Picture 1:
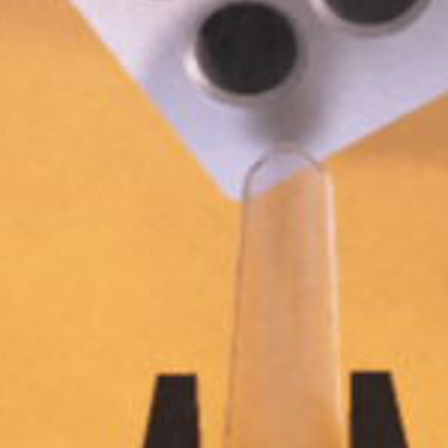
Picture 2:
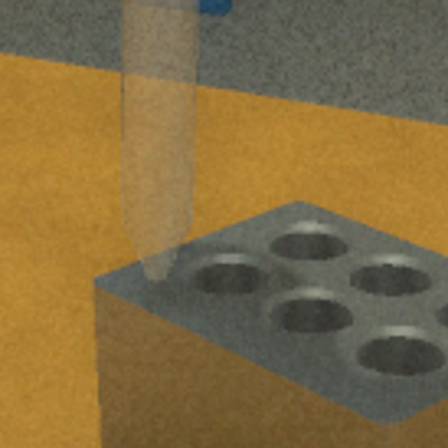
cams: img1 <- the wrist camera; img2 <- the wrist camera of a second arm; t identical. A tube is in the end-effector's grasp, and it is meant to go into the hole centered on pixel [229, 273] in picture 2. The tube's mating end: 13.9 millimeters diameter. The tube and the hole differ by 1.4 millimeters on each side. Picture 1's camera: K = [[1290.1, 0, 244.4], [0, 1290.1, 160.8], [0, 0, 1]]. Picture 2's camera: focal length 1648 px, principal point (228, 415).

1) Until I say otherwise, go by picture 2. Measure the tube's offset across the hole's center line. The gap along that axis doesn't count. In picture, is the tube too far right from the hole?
No

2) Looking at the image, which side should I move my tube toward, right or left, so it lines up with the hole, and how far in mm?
Right, 14.6 mm

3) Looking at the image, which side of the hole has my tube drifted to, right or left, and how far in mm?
Left, 14.6 mm

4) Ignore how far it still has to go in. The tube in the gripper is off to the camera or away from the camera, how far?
To the camera, 9.3 mm.

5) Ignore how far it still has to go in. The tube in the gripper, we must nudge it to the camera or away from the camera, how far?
Away from the camera, 9.3 mm.

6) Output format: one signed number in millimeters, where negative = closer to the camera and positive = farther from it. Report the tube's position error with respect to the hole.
-9.3

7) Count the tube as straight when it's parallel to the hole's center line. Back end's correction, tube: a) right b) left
b

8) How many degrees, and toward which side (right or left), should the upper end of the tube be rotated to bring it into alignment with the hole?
2° to the left

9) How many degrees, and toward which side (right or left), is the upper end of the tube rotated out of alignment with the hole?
2° to the right
